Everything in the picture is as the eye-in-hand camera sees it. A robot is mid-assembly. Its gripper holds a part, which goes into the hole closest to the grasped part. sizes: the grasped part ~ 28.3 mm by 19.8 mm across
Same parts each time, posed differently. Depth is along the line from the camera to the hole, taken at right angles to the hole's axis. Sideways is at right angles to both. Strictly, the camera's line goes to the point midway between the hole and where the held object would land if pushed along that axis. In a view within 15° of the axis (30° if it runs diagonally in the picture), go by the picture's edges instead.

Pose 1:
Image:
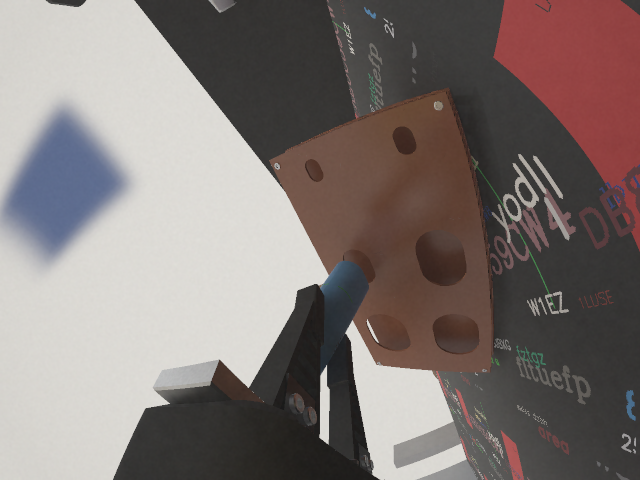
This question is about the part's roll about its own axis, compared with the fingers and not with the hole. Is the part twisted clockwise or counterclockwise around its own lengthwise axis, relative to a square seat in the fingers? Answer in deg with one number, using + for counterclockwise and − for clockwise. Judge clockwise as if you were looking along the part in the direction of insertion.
0

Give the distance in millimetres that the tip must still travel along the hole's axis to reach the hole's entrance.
11.5 mm

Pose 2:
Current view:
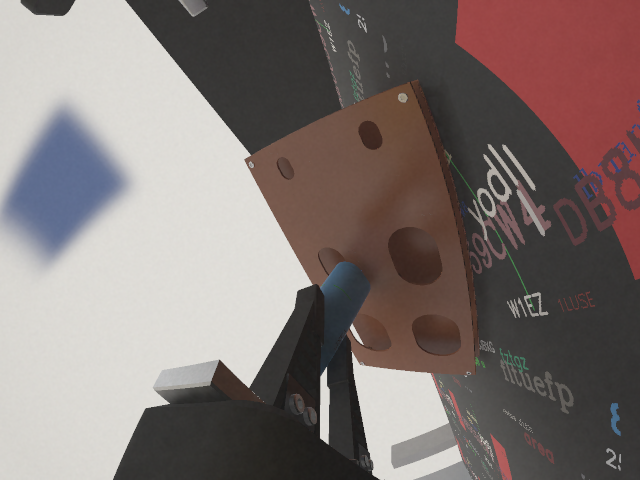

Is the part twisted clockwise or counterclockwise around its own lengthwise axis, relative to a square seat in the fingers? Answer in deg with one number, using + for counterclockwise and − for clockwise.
13

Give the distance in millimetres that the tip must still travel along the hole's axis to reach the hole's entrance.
4.0 mm

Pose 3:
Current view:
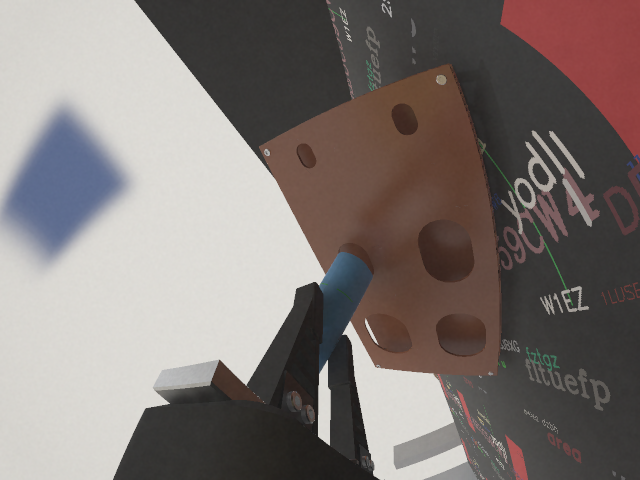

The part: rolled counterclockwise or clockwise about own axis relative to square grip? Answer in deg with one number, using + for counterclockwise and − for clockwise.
-9

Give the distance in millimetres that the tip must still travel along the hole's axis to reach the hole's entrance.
5.0 mm

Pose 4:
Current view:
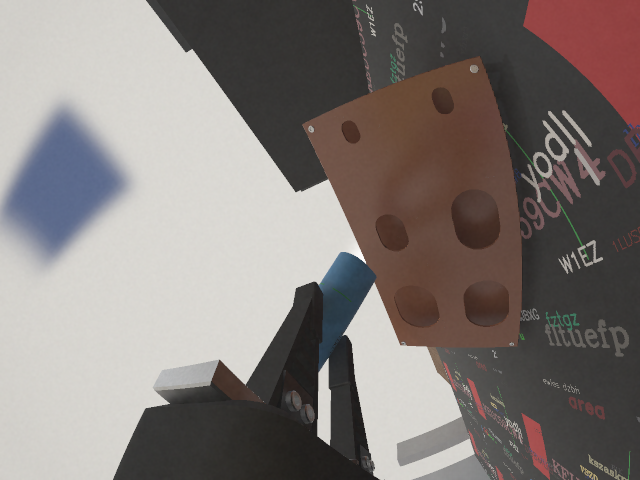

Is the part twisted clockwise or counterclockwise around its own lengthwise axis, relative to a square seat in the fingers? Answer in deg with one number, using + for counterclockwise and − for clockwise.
1

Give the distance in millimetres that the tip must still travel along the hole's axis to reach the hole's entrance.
33.8 mm

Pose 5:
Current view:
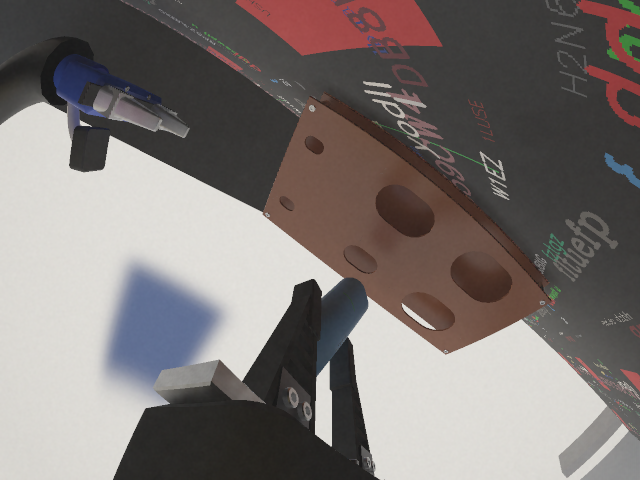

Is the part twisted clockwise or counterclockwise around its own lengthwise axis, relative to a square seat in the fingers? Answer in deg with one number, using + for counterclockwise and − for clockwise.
0

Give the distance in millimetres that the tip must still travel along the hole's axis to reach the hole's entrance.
31.7 mm

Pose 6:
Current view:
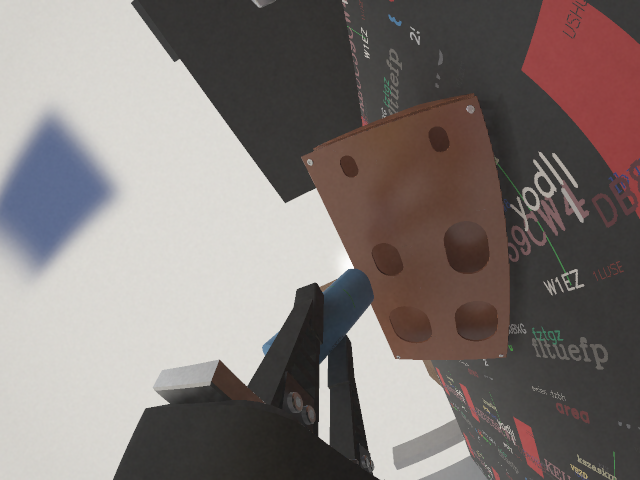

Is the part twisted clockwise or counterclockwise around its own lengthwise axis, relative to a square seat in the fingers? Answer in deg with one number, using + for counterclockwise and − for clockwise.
1

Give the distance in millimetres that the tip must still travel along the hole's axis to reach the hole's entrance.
27.0 mm

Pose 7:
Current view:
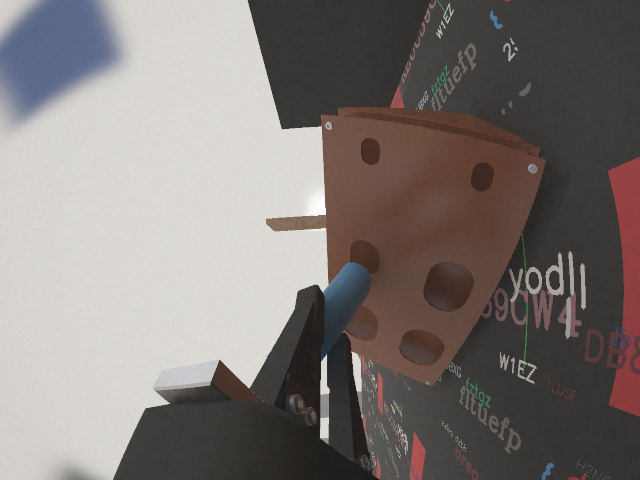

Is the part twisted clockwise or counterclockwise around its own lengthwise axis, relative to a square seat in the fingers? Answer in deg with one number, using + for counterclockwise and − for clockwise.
-26

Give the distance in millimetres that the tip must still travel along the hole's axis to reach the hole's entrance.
10.9 mm

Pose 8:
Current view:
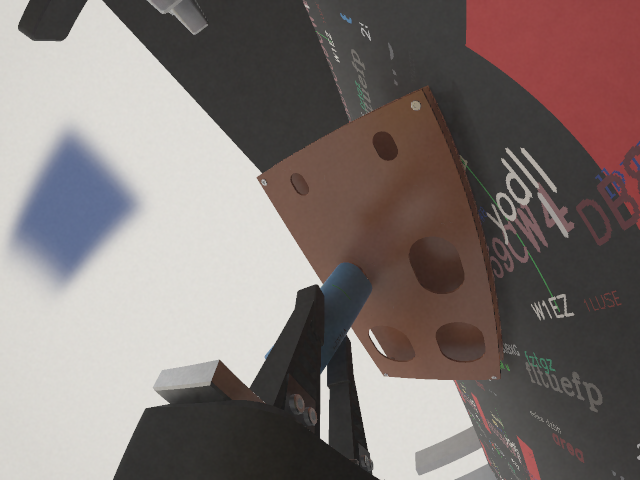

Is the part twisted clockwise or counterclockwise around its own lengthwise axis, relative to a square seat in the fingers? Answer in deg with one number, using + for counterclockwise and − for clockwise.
19

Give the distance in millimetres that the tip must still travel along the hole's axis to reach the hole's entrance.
2.5 mm
